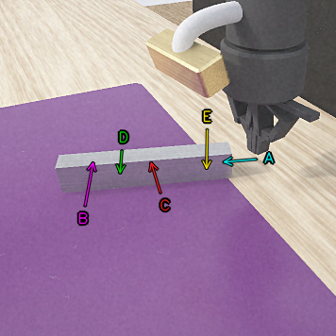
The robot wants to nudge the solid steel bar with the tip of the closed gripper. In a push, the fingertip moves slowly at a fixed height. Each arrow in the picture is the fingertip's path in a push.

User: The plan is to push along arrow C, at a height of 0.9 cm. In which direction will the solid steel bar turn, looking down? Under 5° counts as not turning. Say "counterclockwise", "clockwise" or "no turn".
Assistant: counterclockwise
